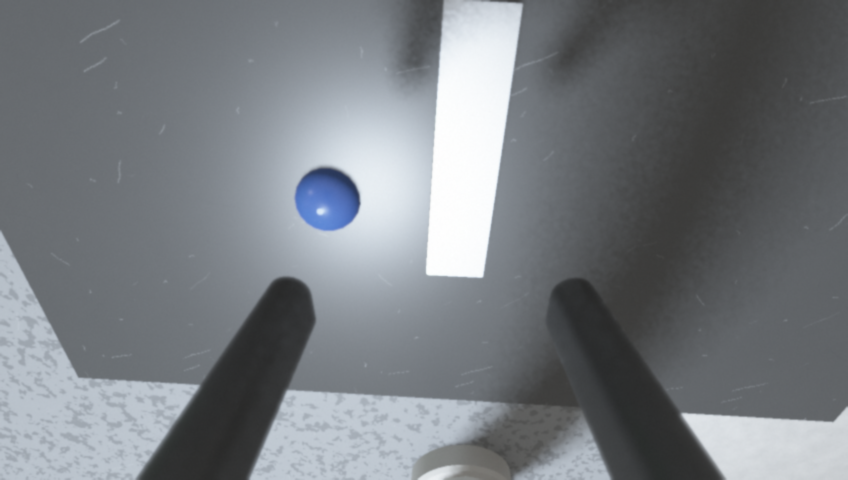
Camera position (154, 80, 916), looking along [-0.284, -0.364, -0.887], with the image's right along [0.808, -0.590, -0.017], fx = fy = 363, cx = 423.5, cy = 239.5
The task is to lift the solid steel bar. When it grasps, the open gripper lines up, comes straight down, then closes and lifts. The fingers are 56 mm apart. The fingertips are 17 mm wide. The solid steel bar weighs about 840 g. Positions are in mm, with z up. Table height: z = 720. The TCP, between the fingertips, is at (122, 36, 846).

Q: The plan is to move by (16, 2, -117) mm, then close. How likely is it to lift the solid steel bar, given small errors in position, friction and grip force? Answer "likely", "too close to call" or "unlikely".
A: likely

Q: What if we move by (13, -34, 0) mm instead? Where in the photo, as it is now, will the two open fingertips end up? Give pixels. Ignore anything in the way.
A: (439, 364) and (651, 366)

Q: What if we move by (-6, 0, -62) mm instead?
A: (347, 215) and (487, 216)
